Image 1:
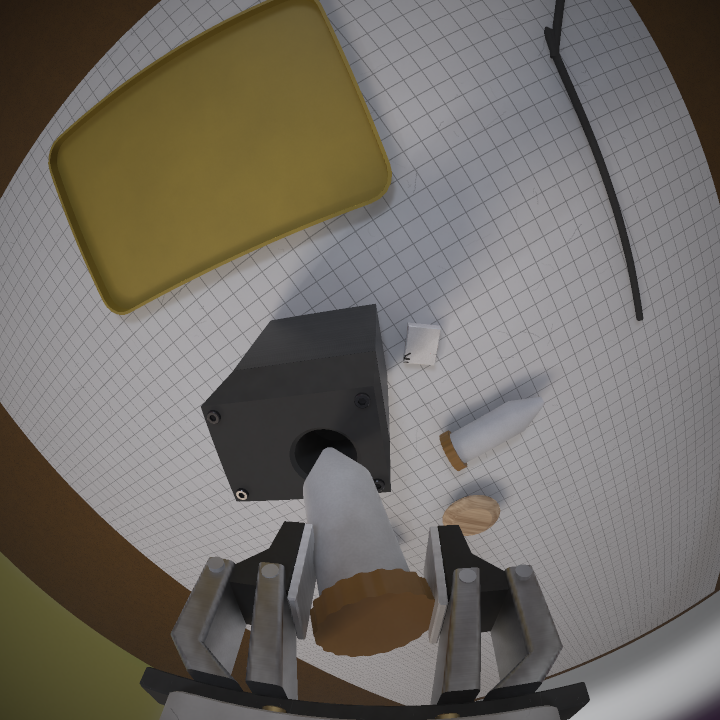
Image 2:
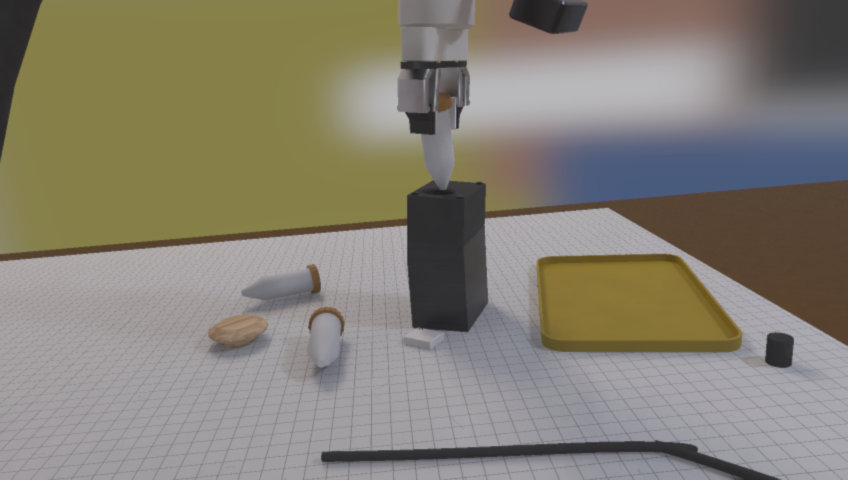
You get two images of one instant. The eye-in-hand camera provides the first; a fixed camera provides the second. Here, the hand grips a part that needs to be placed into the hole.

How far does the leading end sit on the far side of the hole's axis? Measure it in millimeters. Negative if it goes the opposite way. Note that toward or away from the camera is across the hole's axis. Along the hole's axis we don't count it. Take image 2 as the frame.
-5

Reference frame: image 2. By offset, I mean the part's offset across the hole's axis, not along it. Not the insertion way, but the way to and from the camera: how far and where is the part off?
5 mm too close to the camera

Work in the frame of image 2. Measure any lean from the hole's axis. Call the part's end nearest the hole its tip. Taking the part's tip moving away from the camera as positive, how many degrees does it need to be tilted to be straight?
-13°

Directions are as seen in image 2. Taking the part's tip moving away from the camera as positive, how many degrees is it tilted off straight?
13°
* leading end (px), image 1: (329, 453)
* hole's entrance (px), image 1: (325, 458)
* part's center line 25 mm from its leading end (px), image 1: (338, 489)
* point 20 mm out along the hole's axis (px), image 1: (318, 486)
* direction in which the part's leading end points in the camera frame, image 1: [-0.21, -0.35, 0.92]
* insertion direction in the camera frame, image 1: [0.05, -0.34, 0.94]
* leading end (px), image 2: (443, 188)
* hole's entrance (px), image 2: (439, 191)
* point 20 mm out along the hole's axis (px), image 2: (439, 170)
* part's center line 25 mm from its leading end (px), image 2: (440, 164)
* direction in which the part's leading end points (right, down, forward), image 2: [0.14, 0.86, 0.49]
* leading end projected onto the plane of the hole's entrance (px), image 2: (443, 192)
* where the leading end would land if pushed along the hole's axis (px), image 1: (330, 449)
